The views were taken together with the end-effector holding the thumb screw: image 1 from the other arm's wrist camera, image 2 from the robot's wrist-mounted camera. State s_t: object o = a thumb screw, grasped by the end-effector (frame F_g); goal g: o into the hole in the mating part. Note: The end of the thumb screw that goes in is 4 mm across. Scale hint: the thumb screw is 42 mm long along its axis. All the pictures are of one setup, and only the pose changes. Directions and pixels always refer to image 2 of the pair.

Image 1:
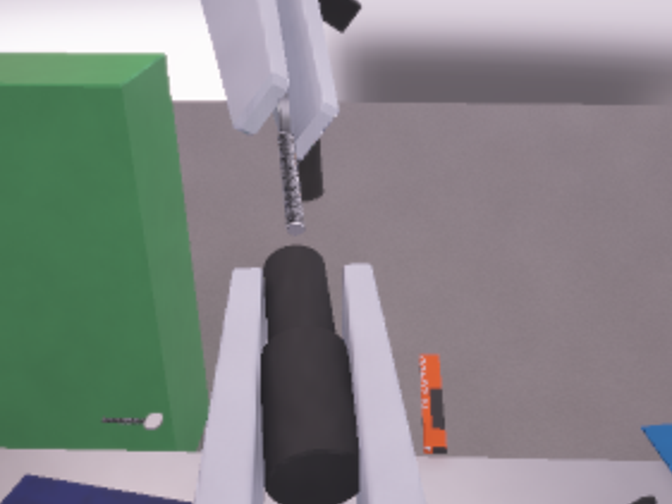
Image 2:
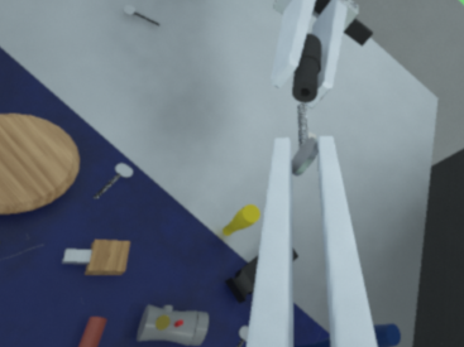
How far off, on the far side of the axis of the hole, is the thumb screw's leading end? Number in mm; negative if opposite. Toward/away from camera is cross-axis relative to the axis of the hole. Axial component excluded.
-0.7

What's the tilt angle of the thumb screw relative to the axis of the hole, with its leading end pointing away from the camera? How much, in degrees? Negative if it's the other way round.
7

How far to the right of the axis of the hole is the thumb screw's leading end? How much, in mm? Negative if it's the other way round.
-0.9
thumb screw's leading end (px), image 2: (301, 106)

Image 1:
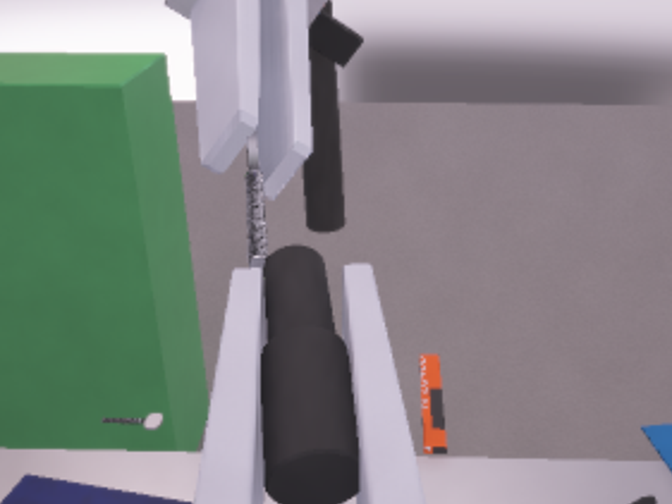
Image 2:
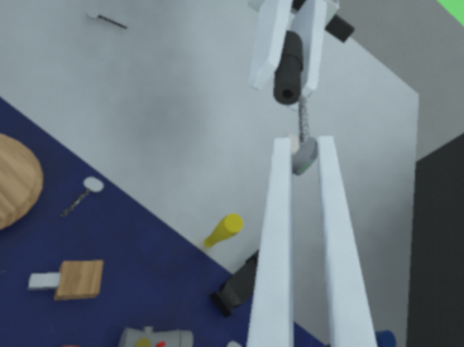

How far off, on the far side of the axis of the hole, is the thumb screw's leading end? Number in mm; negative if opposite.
2.4

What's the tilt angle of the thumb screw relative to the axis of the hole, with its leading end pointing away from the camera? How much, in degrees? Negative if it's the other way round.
0

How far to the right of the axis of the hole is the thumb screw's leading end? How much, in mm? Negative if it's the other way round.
6.6
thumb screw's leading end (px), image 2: (302, 98)

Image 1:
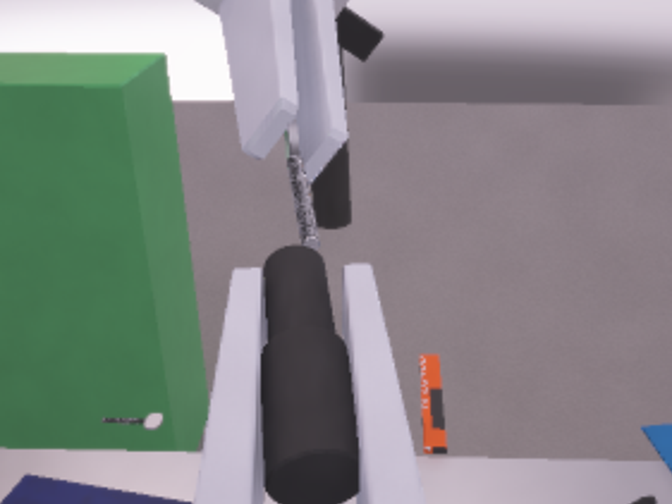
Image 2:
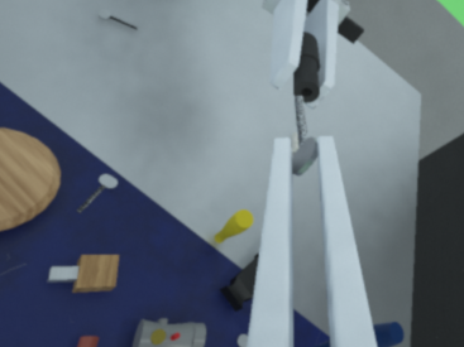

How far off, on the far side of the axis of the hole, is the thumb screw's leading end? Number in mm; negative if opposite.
-1.8

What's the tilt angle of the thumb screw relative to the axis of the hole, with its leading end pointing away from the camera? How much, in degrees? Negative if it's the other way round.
0

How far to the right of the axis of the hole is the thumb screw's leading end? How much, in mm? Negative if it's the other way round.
-3.6
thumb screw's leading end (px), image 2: (298, 99)

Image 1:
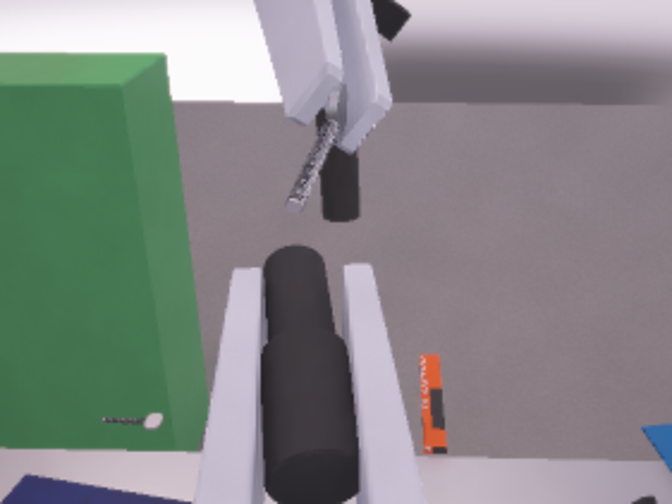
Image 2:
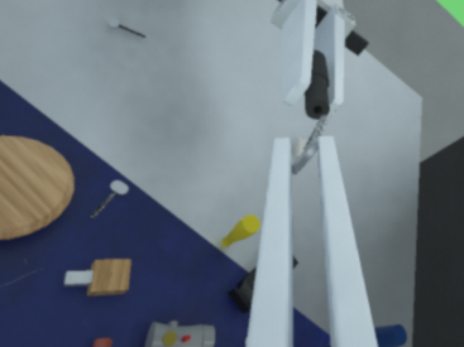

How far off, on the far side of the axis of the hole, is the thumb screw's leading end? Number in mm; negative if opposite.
-4.5

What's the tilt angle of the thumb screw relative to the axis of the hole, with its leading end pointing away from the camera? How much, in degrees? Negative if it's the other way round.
17

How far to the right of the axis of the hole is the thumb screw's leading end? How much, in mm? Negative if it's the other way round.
2.6
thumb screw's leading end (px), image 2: (324, 119)
